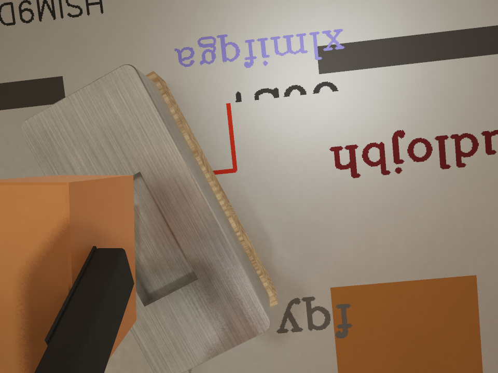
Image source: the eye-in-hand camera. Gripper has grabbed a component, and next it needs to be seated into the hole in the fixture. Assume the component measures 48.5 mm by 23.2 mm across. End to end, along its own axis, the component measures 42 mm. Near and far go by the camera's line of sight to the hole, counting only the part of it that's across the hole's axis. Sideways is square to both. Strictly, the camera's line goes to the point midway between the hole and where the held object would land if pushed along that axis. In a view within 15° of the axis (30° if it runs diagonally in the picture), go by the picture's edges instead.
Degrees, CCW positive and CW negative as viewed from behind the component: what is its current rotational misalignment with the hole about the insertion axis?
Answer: -28°

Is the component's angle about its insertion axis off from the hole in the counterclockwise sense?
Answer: No.

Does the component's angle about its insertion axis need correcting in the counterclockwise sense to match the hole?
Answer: Yes.

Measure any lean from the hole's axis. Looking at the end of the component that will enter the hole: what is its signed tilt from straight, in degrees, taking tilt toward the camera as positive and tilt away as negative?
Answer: -2°

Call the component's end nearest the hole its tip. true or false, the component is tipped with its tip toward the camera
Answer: false

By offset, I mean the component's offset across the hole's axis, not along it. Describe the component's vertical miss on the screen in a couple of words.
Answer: Too far up

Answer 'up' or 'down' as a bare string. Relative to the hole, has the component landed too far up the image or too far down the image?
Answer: up
